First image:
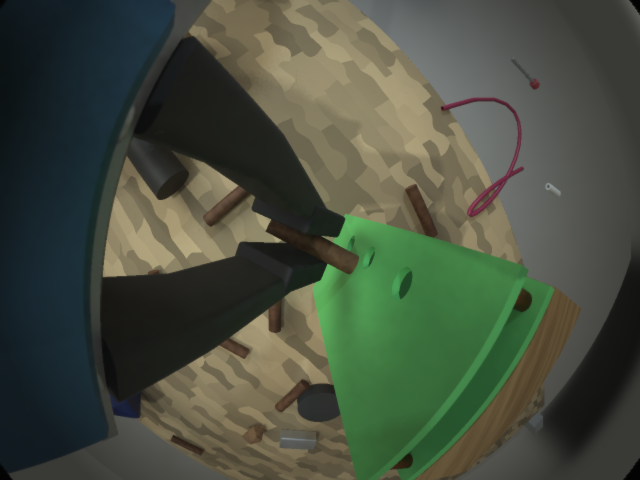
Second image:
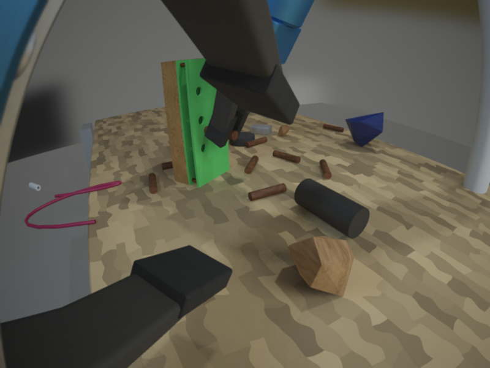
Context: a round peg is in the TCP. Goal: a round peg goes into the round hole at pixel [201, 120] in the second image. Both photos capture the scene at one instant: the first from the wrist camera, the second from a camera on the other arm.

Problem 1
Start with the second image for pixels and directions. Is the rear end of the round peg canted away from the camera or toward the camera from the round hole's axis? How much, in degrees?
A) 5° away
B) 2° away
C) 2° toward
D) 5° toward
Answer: D
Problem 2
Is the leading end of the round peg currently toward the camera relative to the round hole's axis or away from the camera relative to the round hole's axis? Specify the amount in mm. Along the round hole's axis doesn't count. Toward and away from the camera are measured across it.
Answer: away, 11.5 mm
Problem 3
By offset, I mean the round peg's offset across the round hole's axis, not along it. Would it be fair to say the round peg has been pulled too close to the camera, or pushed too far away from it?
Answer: pushed
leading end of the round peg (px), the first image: (353, 265)
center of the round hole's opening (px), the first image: (368, 257)
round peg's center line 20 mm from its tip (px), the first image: (318, 246)
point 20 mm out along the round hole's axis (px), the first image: (327, 241)
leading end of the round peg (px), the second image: (206, 130)
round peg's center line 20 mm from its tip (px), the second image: (218, 132)
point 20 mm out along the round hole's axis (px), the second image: (214, 121)
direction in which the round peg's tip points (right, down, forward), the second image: [-0.77, -0.26, 0.58]
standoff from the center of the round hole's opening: 0.7 mm
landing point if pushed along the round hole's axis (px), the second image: (206, 129)
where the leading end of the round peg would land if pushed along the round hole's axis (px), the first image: (354, 265)
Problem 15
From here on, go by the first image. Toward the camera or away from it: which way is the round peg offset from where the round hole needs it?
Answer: Away
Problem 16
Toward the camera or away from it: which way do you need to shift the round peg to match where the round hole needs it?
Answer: Toward
